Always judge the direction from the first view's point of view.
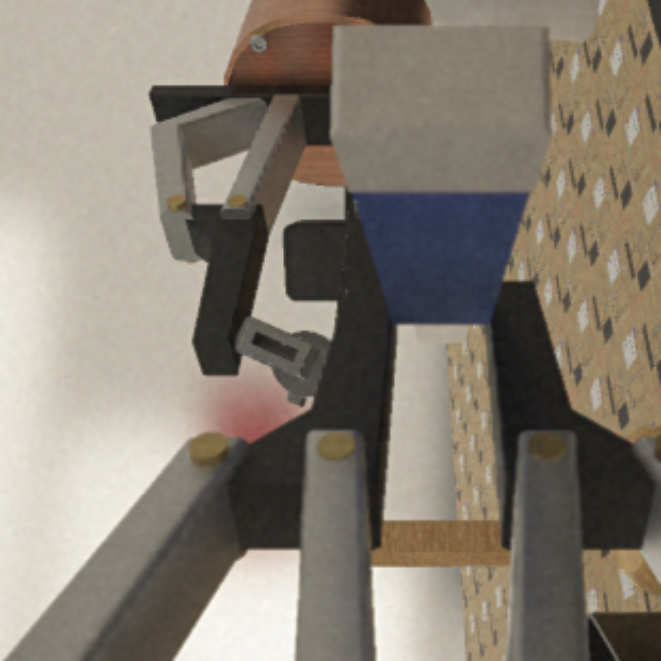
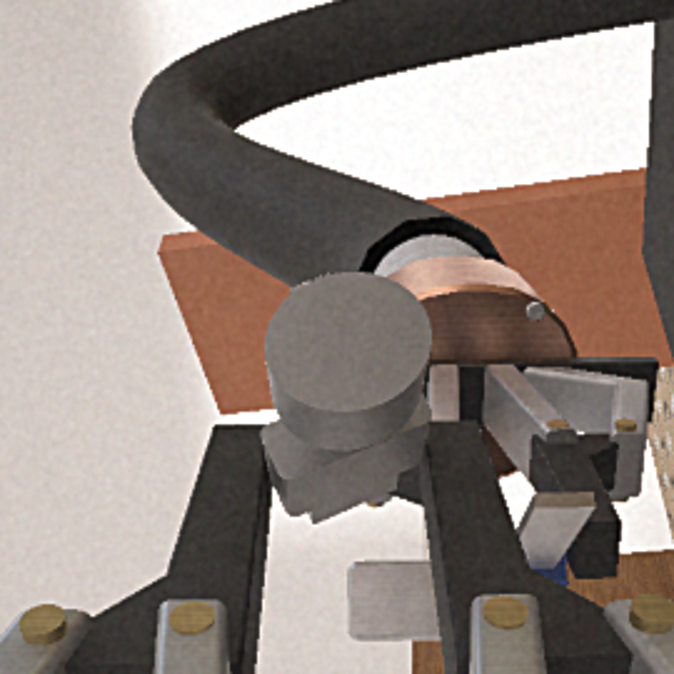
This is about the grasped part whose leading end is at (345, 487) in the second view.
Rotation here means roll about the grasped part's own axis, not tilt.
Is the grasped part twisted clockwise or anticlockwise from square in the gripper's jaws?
Clockwise
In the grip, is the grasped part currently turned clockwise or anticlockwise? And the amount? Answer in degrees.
Clockwise, 24°
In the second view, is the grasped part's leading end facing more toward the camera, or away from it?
Away
